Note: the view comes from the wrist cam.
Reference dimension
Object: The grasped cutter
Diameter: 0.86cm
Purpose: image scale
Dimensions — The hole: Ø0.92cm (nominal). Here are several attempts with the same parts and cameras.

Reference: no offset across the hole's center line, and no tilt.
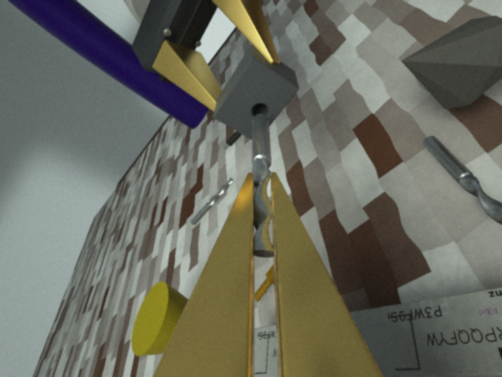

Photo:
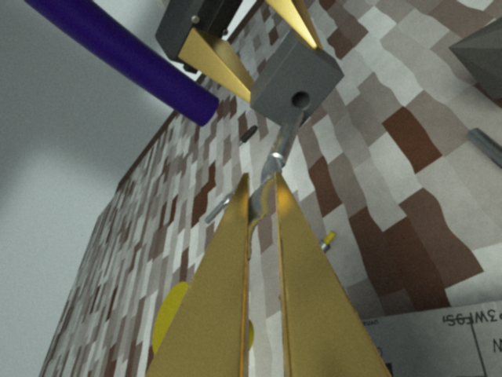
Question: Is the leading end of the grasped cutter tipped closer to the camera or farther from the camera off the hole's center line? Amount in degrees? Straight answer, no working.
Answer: Closer, 1°
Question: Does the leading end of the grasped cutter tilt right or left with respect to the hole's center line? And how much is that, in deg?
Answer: Right, 18°
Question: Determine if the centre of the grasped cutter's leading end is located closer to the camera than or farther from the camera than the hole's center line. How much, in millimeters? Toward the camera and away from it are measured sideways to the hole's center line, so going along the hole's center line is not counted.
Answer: Farther, 3 mm
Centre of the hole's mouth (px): (301, 101)
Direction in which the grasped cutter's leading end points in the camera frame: [0.31, -0.68, 0.67]

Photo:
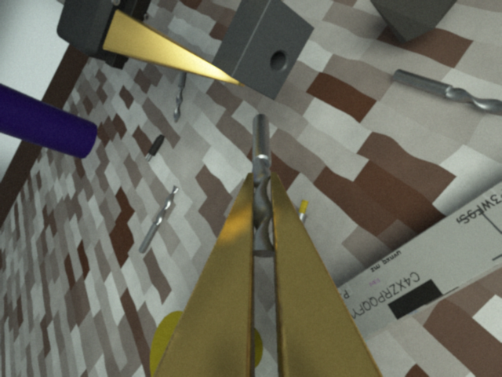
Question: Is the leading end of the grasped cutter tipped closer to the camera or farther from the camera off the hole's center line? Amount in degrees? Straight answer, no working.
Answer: Farther, 22°
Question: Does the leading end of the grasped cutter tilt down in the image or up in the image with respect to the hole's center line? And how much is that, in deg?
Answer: Up, 18°
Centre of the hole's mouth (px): (279, 61)
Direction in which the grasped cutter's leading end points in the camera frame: [0.01, -0.63, 0.77]

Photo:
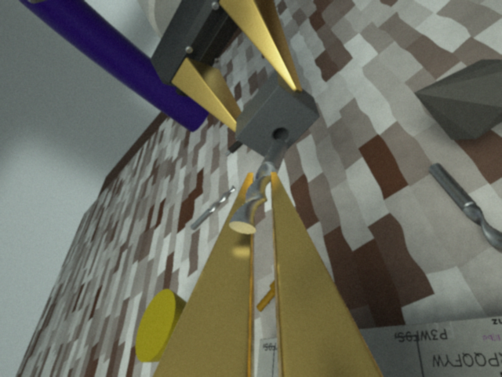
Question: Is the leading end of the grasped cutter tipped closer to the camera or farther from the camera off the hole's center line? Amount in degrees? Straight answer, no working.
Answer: Farther, 17°
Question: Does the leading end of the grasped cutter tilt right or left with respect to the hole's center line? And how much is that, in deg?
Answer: Right, 9°
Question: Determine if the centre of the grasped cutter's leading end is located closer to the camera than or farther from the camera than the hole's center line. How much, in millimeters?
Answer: Closer, 1 mm
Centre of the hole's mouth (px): (281, 135)
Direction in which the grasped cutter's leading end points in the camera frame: [0.21, -0.39, 0.90]
